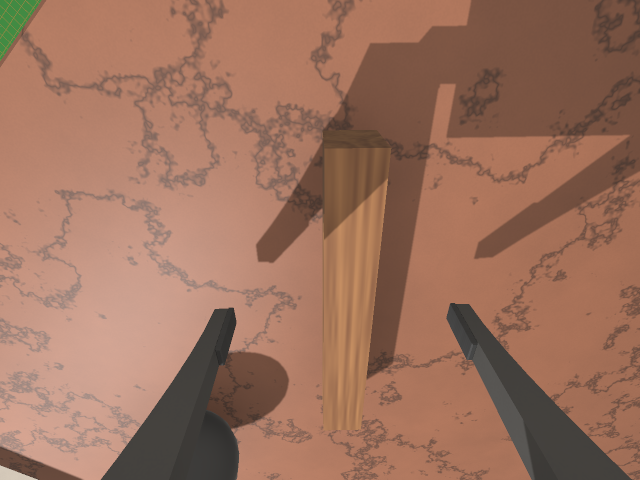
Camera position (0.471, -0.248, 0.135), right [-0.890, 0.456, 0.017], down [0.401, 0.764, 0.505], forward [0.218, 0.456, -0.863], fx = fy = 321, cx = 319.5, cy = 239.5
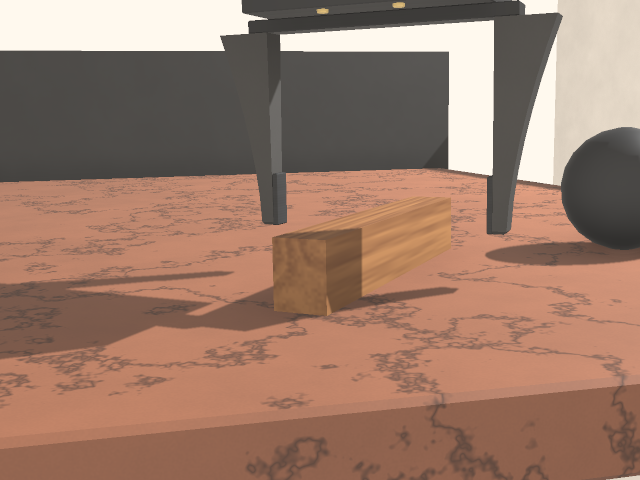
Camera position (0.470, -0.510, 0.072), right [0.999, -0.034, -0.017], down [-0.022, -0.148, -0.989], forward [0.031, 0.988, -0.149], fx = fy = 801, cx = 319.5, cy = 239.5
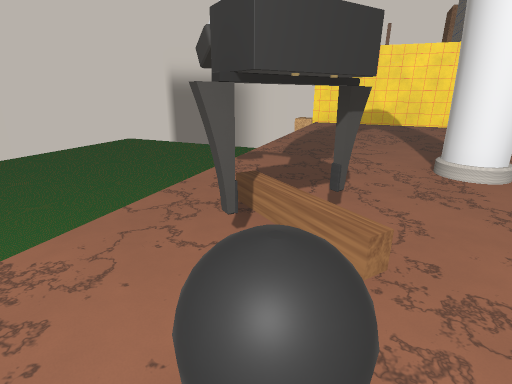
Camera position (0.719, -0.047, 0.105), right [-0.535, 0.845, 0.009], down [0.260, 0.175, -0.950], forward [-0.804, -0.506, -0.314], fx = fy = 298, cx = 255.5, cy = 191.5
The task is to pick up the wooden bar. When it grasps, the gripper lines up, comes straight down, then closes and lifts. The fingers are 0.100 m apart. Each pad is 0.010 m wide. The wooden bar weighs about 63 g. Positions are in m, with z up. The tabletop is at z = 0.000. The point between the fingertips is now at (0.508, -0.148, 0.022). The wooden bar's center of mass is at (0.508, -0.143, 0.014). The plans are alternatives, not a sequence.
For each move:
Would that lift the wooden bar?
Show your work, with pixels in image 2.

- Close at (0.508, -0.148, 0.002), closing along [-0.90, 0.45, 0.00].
Open fingertips: (283, 264) and (488, 278)
Their height above the table: 0.002 m
Way in: clear.
The fingers overlap it by 0.026 m from their tips.
Width at the pads: 0.021 m
Once gripped, the pads press on it head-on.
Weight: about 63 g
Center of mass: (378, 243), 0.004 m horizontally from the middle of where it's gripped
The pads can hold that.
Answer: Yes.

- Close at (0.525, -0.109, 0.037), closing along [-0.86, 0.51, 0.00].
Open fingertips: (317, 185) and (502, 190)
Their height above the table: 0.037 m
Way in: clear.
Between the pads: nothing. They close 0.009 m short of it.
Answer: No.
